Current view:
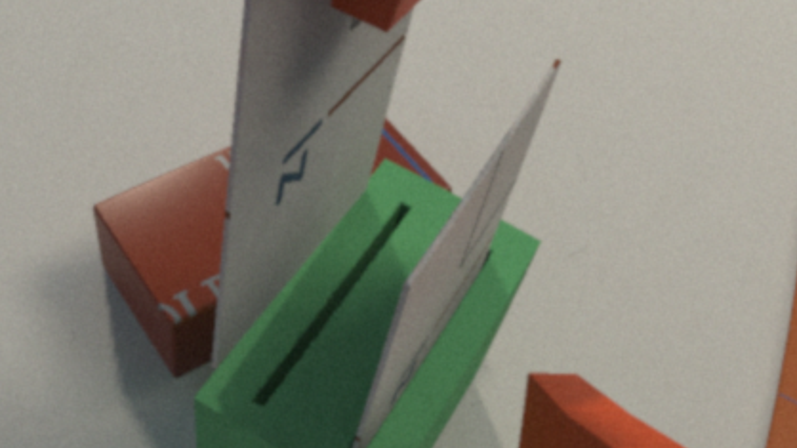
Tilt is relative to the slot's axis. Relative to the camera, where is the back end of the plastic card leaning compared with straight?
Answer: Away from the camera

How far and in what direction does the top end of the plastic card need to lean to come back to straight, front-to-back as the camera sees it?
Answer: 2° toward the camera

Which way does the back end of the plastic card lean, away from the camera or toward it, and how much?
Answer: Away from the camera, 2 degrees.

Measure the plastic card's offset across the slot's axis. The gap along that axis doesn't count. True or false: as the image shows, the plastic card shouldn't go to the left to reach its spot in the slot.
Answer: True

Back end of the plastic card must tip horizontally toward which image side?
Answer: Left

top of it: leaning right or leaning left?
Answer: right

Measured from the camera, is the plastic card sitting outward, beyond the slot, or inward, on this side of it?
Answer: Outward
